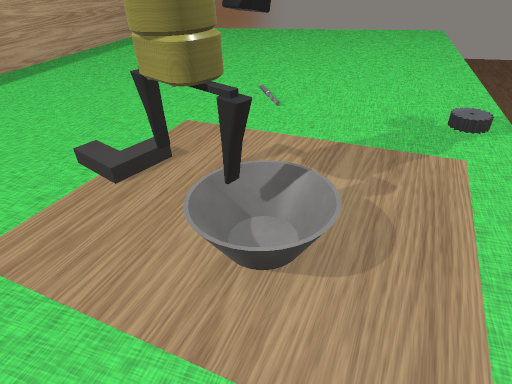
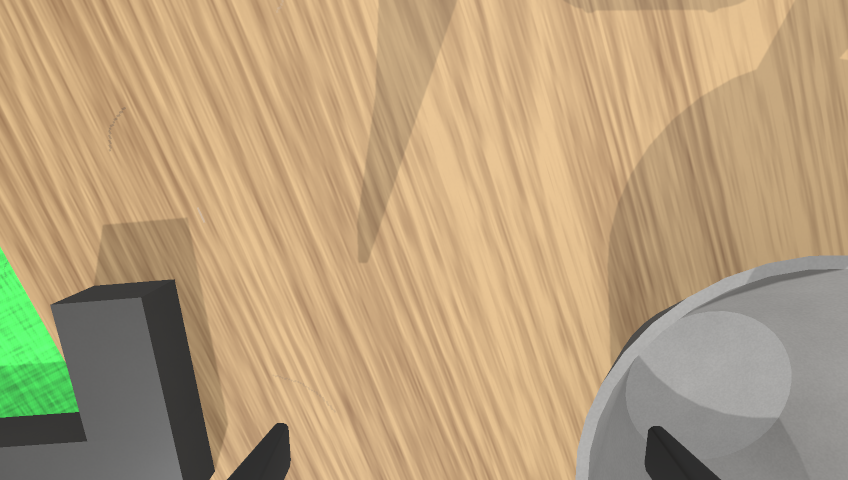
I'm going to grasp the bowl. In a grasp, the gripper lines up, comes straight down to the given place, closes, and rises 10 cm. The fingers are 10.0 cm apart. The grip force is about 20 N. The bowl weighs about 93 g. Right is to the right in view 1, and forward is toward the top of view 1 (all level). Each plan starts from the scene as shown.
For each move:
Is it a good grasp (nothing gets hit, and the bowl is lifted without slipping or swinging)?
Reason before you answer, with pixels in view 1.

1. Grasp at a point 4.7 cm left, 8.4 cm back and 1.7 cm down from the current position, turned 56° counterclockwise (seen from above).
Open fingertips: (48, 248) and (185, 227)
Their height above the table: 2.5 cm
Way in: a finger hits the bowl at (185, 201).
Answer: No

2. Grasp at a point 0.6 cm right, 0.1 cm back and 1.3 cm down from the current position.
Open fingertips: (173, 158) and (239, 193)
Their height above the table: 2.9 cm
Way in: clear.
The fingers overlap it by 1.6 cm from their tips.
Width at the pads: 1.1 cm
Once gripped, the pads press on it about 25° from head-on.
Weight: about 93 g
Center of mass: (262, 222), 5.3 cm horizontally from the middle of where it's gripped
That's more twist than the pads can resist.
Answer: No
